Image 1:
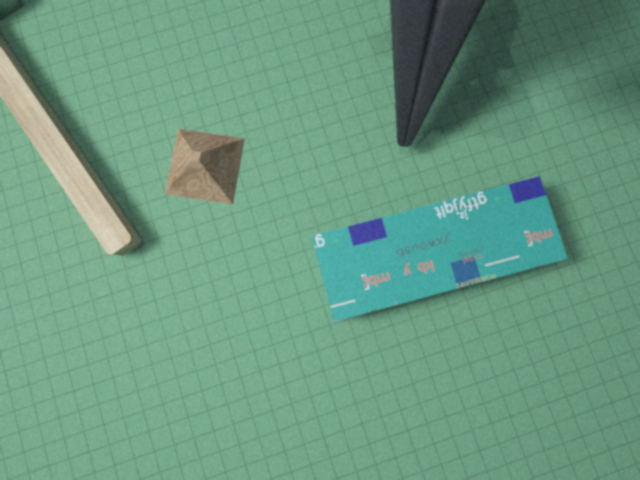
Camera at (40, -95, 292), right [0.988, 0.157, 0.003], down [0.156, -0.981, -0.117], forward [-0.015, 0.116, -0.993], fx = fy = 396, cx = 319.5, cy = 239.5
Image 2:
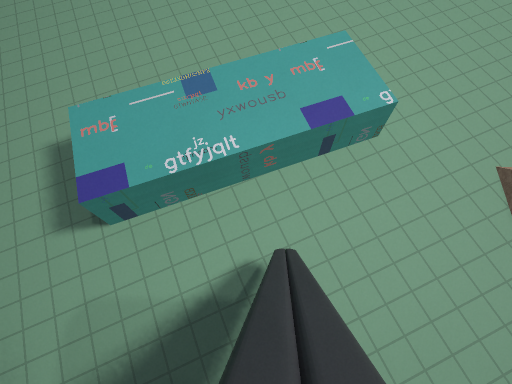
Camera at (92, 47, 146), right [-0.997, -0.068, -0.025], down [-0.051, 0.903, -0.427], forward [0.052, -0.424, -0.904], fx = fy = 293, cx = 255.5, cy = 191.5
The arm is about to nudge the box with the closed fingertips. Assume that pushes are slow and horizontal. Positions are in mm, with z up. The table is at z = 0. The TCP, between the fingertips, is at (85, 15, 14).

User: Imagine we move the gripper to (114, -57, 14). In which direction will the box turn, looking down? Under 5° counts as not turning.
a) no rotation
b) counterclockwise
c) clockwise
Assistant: a

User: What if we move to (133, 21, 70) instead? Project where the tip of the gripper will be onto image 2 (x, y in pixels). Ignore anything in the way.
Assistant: (124, 215)

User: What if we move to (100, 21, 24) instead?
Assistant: (248, 260)
